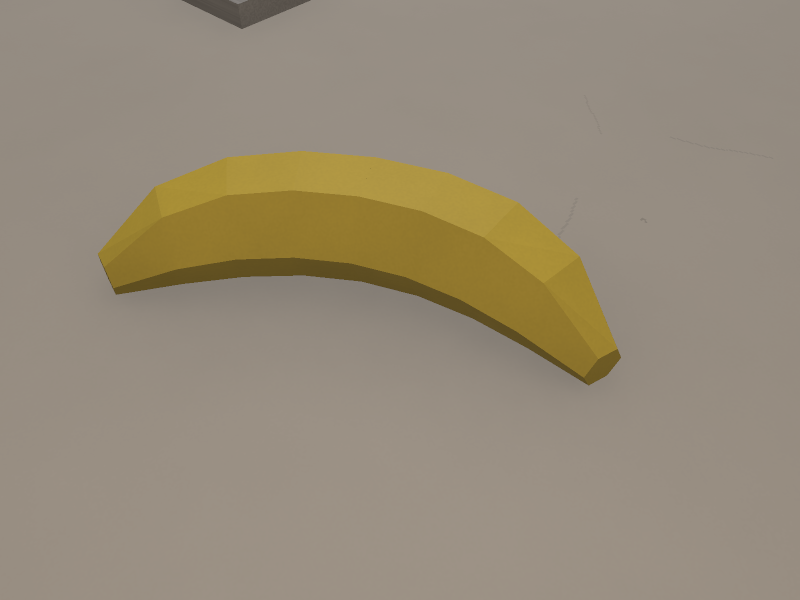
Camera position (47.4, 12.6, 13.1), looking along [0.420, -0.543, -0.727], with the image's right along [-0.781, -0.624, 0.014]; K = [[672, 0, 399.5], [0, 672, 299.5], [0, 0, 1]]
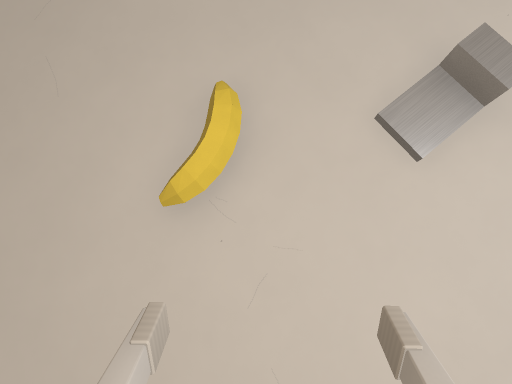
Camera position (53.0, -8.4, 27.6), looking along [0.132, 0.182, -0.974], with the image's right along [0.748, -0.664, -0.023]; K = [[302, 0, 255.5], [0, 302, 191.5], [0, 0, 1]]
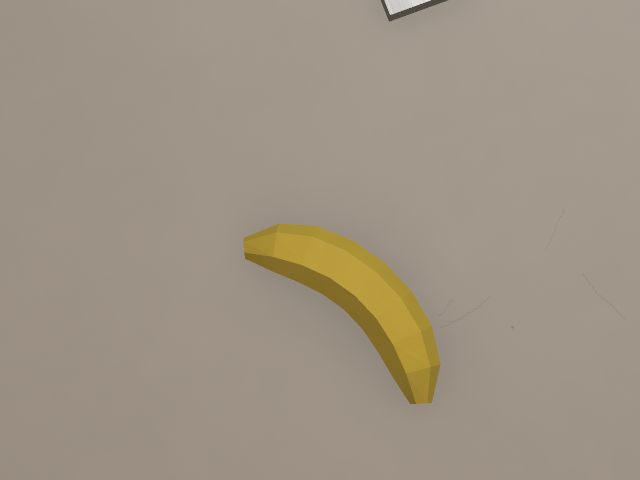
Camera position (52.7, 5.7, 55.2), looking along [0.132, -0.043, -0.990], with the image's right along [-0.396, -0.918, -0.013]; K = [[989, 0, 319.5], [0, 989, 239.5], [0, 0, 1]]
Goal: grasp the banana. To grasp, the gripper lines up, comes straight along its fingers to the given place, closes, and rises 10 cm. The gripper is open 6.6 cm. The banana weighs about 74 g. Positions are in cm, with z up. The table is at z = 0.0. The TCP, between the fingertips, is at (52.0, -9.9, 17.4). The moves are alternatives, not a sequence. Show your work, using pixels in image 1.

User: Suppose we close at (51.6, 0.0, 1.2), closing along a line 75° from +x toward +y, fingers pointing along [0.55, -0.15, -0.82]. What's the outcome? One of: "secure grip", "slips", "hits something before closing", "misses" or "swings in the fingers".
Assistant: Open fingertips: (476, 324) and (656, 218)
Their height above the table: 1.2 cm
Way in: clear.
The fingers overlap it by 1.2 cm from their tips.
They meet a corner or a slope.
That's too steep for friction to hold.
Answer: slips

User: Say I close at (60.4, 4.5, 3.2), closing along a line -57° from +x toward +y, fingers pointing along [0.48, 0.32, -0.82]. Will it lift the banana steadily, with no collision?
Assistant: Open fingertips: (146, 240) and (226, 88)
Their height above the table: 3.2 cm
Way in: clear.
Between the pads: nothing. They close 0.3 cm to the side of it.
Answer: No.

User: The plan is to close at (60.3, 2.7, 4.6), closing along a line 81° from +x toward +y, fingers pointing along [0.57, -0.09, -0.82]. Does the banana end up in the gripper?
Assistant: Open fingertips: (118, 123) and (342, 37)
Their height above the table: 4.6 cm
Way in: clear.
Between the pads: nothing. They close 2.4 cm to the side of it.
Answer: No.
